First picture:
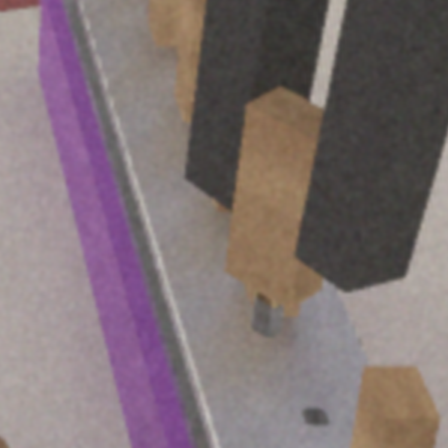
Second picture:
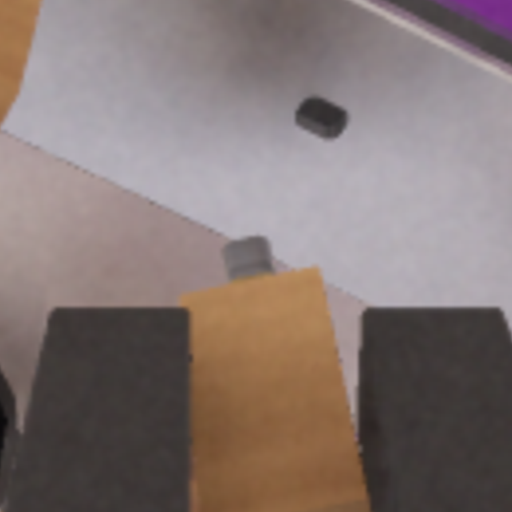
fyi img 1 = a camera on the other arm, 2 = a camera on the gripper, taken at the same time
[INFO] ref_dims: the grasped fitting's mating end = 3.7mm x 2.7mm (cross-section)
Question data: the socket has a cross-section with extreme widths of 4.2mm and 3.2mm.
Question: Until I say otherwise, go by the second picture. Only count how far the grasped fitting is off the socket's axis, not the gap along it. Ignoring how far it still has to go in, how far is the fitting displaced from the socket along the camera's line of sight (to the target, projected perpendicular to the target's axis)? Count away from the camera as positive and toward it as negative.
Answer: +4.9 mm
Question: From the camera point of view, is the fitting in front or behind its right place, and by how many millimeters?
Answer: Behind, 4.9 mm
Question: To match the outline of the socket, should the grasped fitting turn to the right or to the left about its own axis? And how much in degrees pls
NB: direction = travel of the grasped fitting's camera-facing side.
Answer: right, 41 degrees
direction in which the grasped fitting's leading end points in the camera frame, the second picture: [-0.07, -0.56, 0.82]
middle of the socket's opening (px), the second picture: (321, 118)
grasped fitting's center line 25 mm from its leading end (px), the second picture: (284, 488)
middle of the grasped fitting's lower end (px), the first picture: (265, 329)
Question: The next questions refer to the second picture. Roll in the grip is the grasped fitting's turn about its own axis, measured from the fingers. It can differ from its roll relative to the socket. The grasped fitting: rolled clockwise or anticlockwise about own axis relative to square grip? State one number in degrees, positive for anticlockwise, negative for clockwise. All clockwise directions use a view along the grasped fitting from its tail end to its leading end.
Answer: 12
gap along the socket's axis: 11.4 mm
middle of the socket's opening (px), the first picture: (315, 417)
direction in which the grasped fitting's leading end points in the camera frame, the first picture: [-0.10, 0.70, 0.71]
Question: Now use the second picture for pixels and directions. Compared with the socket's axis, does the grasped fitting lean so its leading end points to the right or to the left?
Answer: left
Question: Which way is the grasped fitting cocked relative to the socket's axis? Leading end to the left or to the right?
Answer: left
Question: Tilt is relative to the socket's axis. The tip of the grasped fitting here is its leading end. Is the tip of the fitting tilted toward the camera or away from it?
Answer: toward
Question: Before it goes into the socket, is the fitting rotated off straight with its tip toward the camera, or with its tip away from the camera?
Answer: It's rotated with its tip toward the camera.
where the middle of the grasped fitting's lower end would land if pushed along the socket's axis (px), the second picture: (248, 172)
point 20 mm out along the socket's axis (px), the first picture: (336, 277)
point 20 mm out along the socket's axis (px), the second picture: (330, 259)
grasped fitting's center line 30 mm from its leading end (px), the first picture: (298, 115)
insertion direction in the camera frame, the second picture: [0.03, -0.51, 0.86]
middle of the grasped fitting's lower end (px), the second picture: (247, 250)
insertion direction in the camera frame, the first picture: [-0.09, 0.78, 0.62]
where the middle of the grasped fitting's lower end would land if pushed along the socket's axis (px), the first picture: (255, 406)
